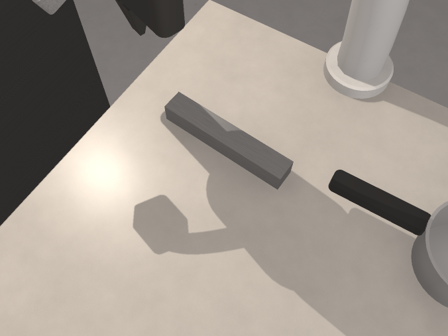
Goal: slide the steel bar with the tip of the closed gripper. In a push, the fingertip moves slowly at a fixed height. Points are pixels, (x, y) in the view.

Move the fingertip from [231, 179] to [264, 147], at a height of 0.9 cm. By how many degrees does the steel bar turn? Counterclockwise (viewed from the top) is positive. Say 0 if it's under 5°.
27
